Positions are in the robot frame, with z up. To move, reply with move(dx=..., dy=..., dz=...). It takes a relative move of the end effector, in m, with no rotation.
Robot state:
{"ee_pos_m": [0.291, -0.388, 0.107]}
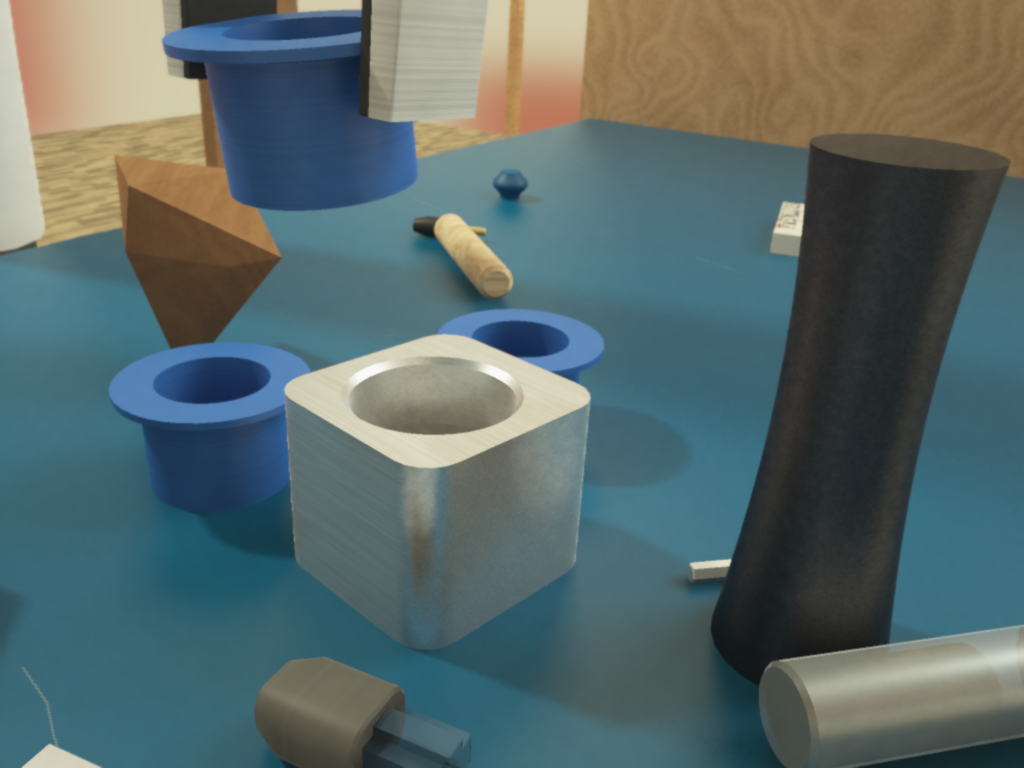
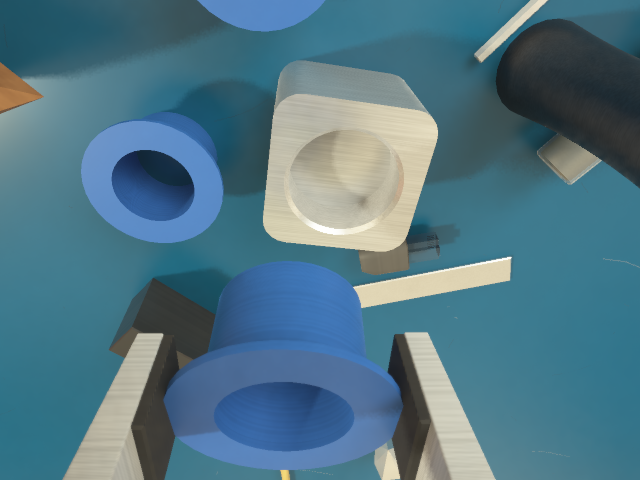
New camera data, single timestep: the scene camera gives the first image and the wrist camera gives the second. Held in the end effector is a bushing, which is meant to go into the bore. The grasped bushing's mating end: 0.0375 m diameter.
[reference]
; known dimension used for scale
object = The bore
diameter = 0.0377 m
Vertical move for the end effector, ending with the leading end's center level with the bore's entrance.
move(dx=0.000, dy=0.000, dz=-0.046)
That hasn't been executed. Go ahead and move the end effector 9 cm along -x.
move(dx=-0.090, dy=0.000, dz=0.000)
